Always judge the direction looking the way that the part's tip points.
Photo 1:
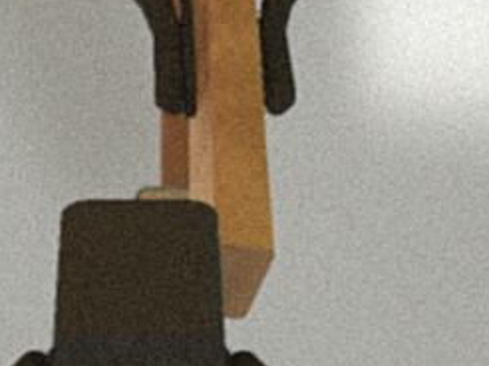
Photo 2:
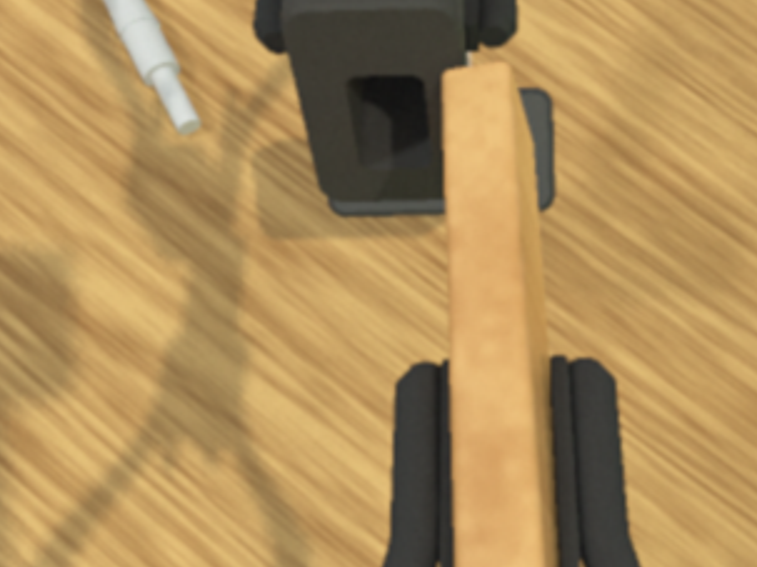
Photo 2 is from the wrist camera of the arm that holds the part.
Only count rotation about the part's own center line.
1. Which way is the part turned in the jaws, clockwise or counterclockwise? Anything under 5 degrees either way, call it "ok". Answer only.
counterclockwise
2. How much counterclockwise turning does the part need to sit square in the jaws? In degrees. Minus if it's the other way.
-10
